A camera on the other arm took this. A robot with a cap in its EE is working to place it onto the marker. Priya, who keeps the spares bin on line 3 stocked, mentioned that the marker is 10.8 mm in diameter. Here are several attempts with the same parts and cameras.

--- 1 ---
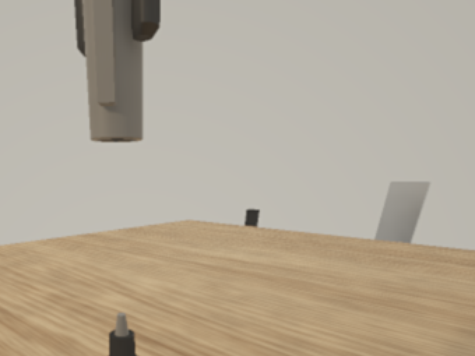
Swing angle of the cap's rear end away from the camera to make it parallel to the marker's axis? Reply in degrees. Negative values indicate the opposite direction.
0
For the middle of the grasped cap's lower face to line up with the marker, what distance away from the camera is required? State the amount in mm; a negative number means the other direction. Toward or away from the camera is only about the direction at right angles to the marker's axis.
0

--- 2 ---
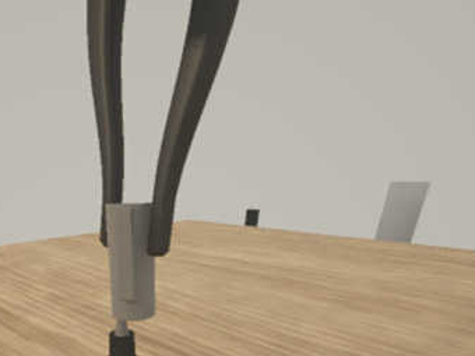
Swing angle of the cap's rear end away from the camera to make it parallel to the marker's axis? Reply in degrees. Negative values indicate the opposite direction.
-5
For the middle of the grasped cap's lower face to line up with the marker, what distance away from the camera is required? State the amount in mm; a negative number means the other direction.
3

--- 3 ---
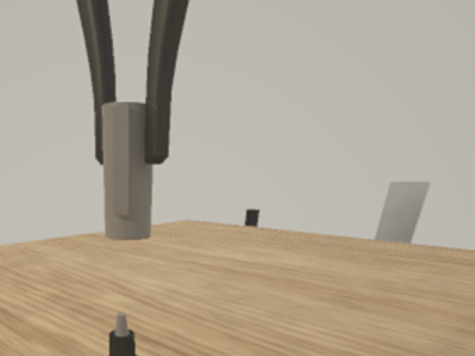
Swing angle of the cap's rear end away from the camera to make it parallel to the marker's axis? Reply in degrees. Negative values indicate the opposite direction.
-1
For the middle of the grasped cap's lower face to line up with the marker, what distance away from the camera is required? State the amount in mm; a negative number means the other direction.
-3

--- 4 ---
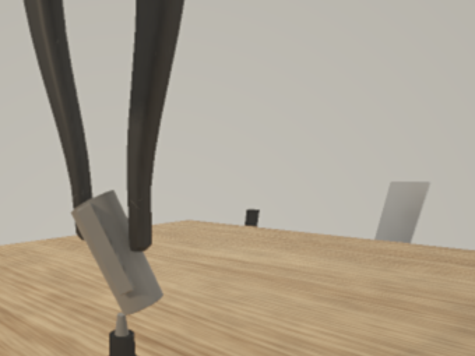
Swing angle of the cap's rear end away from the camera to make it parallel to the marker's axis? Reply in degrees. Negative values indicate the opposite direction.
-8
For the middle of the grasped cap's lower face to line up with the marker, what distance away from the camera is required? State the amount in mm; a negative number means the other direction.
5

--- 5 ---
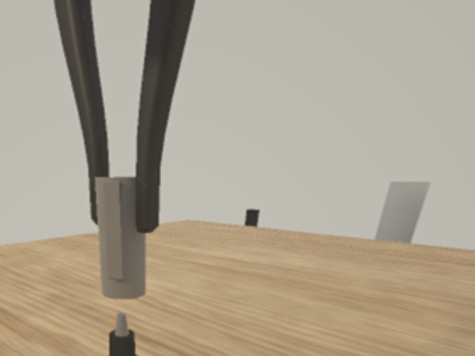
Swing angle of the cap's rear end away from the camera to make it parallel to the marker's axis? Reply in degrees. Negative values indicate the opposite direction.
-1
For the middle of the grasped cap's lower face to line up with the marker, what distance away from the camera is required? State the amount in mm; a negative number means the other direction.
1
